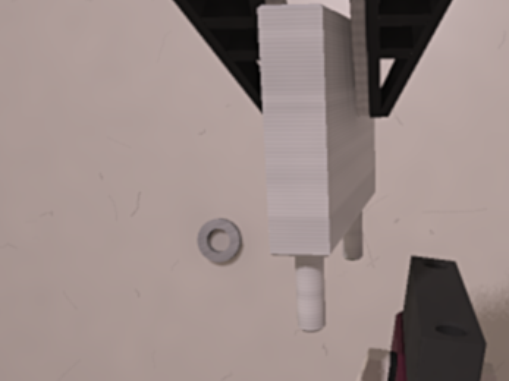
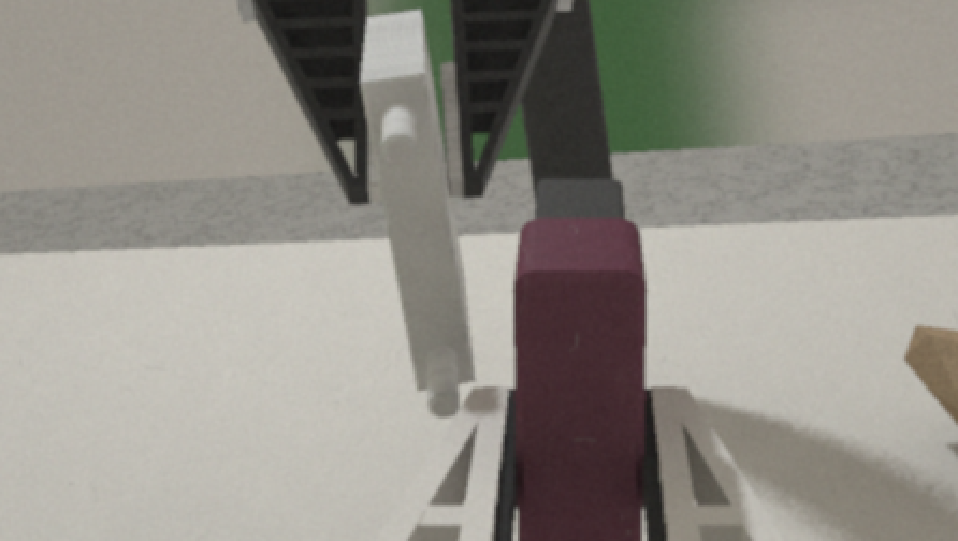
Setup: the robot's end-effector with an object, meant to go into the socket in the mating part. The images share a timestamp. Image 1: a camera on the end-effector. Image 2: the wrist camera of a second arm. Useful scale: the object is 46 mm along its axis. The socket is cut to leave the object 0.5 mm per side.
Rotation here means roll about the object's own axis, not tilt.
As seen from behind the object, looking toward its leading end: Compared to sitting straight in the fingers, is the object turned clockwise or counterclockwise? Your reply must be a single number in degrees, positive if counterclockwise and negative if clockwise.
-6
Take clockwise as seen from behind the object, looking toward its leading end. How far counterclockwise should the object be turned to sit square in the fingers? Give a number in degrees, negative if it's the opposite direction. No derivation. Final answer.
6
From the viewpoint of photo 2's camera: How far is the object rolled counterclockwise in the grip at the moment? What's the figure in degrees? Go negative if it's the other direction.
6
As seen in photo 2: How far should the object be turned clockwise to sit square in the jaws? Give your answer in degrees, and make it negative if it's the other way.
6
